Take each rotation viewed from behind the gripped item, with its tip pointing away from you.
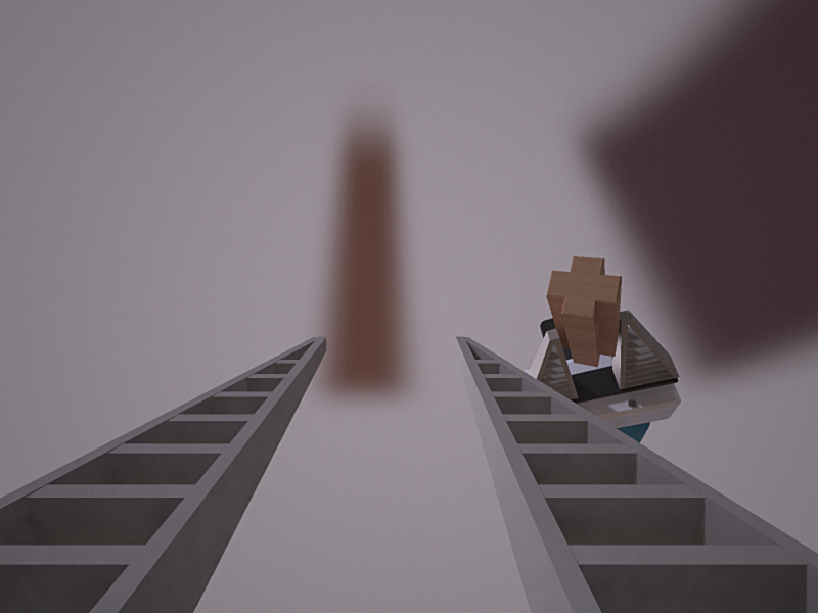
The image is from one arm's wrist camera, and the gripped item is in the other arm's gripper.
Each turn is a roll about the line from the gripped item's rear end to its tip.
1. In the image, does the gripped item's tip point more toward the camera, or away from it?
toward
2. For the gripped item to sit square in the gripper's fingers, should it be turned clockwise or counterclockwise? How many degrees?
26 degrees clockwise
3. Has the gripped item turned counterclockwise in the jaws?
yes
